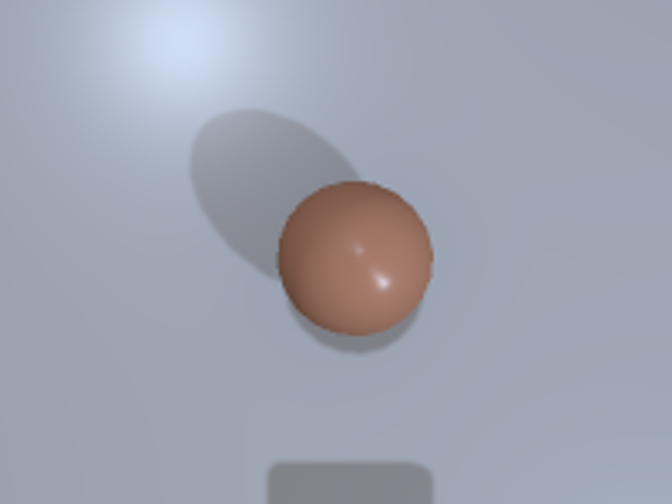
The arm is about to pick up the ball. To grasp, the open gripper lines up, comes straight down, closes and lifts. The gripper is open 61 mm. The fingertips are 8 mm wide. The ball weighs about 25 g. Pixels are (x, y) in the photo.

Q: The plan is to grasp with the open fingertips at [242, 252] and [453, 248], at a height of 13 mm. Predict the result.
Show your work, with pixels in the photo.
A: Way in: clear.
The fingers overlap it by 30 mm from their tips.
Width at the pads: 42 mm
Once gripped, the pads press on it head-on.
Weight: about 25 g
Center of mass: [355, 258], 3 mm horizontally from the middle of where it's gripped
The pads can hold that.
Answer: It's held firmly, and lifts cleanly.
